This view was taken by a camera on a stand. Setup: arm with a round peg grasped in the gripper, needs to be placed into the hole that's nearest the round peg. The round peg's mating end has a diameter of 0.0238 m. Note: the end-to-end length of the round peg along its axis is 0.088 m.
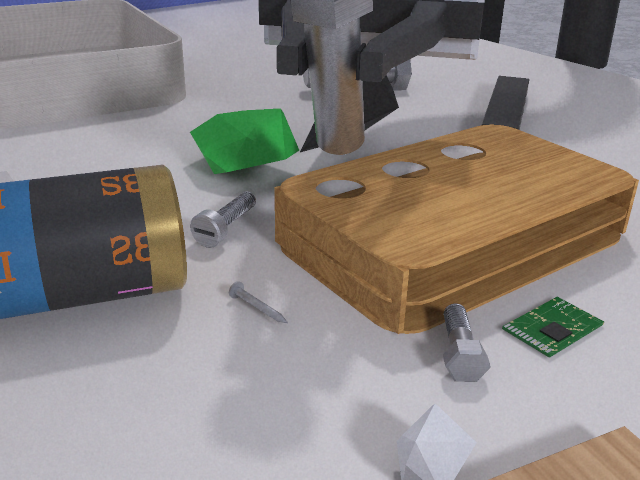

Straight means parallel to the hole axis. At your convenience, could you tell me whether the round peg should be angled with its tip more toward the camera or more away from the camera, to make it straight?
Toward
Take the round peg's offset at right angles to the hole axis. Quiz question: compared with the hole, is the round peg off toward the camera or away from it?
Away from it
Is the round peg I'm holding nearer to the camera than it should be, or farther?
It's farther than it should be.
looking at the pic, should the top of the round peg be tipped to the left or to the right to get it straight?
right
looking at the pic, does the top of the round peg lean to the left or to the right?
left
